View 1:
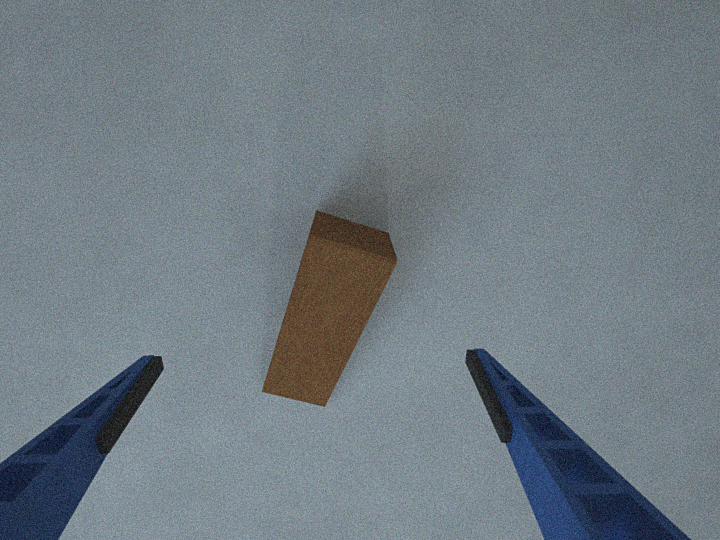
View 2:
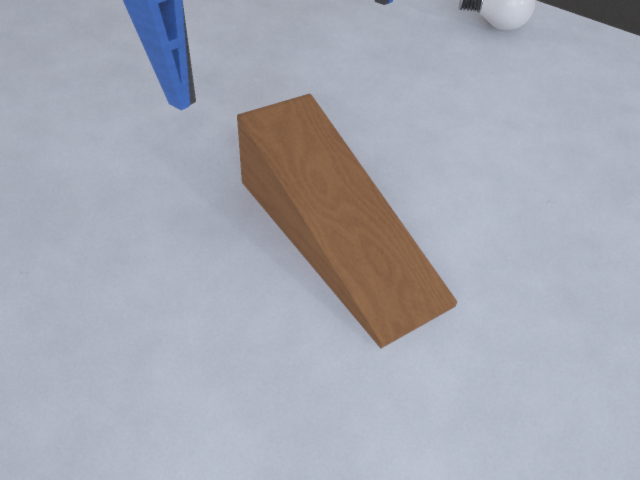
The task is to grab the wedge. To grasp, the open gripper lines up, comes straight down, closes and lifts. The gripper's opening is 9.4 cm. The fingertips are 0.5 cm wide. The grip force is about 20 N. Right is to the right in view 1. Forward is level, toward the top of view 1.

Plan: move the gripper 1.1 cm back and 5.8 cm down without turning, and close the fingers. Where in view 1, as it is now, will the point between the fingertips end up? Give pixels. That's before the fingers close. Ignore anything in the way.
(325, 304)

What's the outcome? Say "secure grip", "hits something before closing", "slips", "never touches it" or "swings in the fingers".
secure grip

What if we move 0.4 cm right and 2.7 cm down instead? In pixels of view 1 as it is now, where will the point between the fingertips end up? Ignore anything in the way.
(332, 315)

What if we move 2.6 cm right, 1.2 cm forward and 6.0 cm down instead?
(382, 253)
